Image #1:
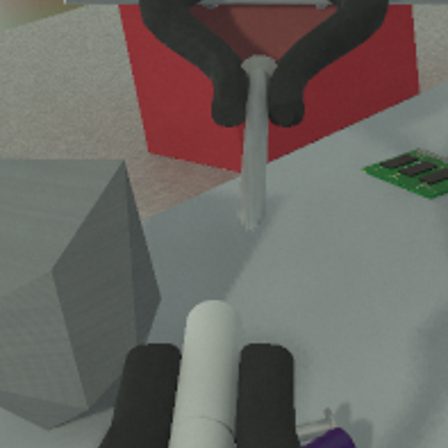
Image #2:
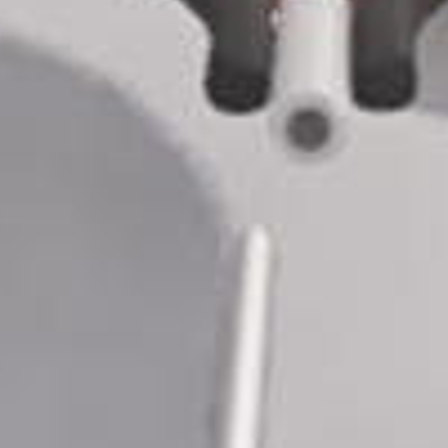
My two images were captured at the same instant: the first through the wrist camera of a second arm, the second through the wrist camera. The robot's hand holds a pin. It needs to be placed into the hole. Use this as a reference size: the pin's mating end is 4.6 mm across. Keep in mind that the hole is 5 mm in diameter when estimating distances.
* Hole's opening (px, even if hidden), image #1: (214,323)
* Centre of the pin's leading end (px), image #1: (250,232)
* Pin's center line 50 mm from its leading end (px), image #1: (256,125)
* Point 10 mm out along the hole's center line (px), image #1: (218,289)
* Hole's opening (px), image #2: (308,129)
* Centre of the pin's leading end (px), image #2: (254,227)
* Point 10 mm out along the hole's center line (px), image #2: (307,167)
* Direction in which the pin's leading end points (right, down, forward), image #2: [0.00, -0.53, 0.85]
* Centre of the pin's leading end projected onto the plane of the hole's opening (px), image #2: (264,118)
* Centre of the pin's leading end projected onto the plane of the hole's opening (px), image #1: (245,315)
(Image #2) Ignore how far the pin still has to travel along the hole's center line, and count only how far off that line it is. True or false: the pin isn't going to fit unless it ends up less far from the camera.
False
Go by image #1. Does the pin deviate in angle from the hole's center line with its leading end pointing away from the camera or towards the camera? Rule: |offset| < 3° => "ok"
ok
